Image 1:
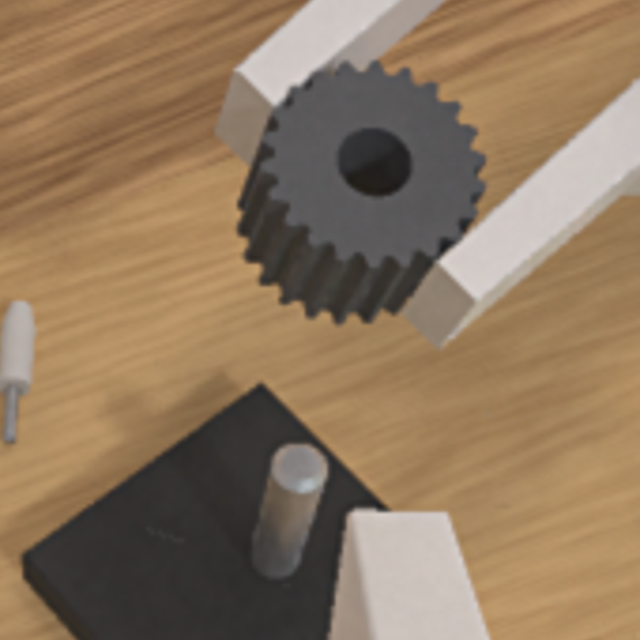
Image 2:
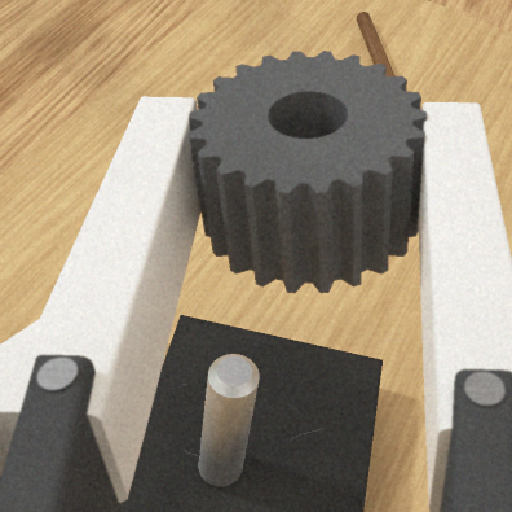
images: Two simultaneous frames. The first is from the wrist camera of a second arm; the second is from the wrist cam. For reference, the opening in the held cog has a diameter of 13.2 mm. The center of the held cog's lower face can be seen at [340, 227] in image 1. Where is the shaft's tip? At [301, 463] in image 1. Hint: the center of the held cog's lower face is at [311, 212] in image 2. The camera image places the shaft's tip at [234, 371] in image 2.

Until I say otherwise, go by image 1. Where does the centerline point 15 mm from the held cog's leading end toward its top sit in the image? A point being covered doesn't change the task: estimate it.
[363, 184]
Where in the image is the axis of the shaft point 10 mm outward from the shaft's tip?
[307, 440]
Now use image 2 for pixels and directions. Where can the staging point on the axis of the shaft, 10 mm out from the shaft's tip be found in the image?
[237, 347]
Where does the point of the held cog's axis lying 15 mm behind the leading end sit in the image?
[309, 148]
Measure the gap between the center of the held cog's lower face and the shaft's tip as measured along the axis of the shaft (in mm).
66.5
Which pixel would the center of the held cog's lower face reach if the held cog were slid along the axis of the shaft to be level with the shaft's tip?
[271, 404]
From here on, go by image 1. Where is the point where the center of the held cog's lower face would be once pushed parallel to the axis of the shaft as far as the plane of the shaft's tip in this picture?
[291, 414]
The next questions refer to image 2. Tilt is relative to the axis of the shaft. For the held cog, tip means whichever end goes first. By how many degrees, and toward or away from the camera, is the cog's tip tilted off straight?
2 degrees, toward the camera.
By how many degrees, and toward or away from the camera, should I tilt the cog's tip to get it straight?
2 degrees, away from the camera.
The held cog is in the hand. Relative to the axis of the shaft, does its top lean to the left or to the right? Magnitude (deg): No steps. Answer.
10° left
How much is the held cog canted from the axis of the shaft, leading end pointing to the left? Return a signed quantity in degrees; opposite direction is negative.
-10
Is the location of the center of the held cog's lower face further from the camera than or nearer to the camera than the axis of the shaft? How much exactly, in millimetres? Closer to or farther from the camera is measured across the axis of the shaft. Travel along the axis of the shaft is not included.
7.5 mm nearer
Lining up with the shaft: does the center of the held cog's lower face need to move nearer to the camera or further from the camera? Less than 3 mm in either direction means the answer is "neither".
further
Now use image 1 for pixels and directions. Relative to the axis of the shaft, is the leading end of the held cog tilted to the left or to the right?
left
